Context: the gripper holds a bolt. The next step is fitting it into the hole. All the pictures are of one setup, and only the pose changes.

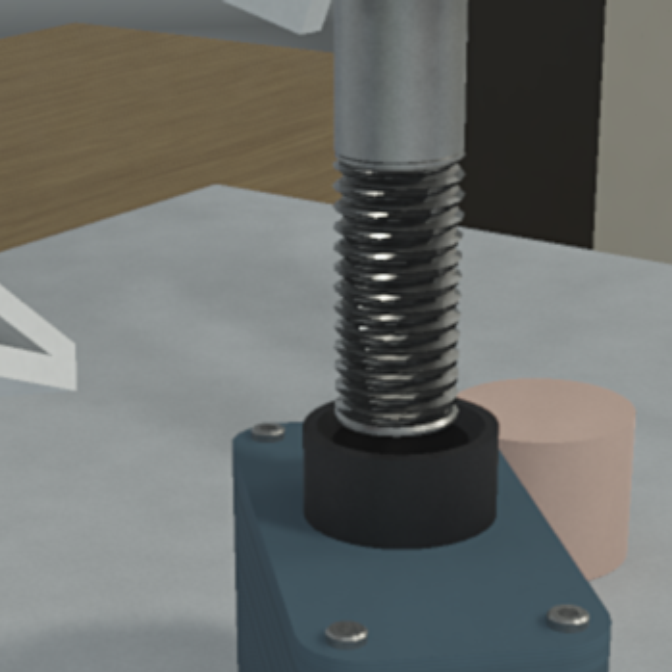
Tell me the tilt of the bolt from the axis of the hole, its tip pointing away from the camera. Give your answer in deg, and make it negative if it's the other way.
0
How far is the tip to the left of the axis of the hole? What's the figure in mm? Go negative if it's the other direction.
+0.6

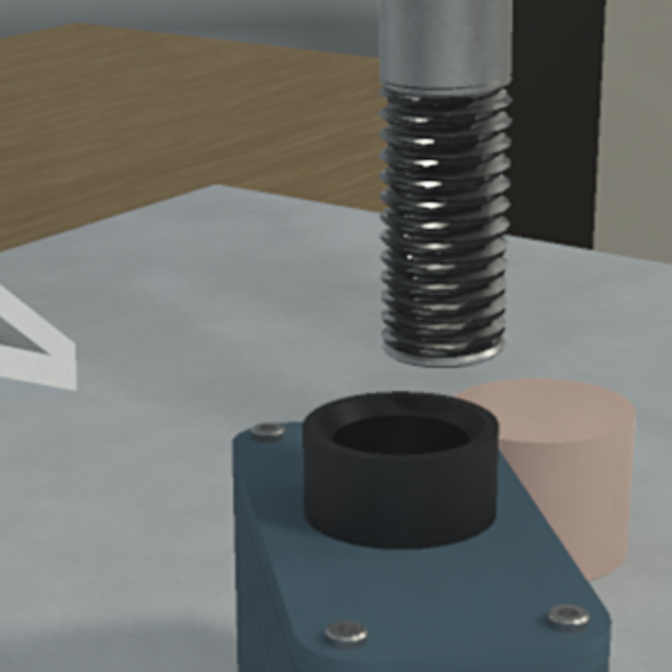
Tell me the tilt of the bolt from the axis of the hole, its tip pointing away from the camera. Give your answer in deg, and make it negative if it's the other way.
+1
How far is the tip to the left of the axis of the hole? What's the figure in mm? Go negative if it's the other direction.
-5.2

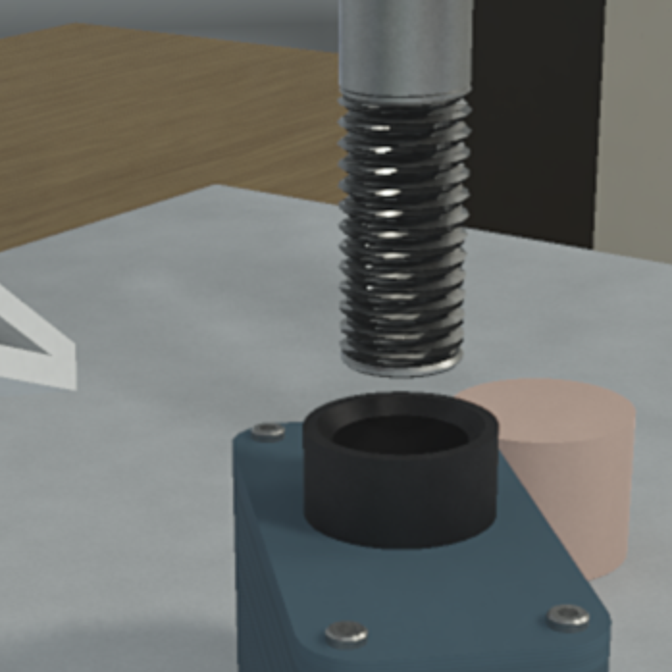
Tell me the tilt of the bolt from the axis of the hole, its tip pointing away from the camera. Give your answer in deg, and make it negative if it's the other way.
0
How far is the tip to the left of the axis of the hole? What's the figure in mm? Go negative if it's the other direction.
0.0
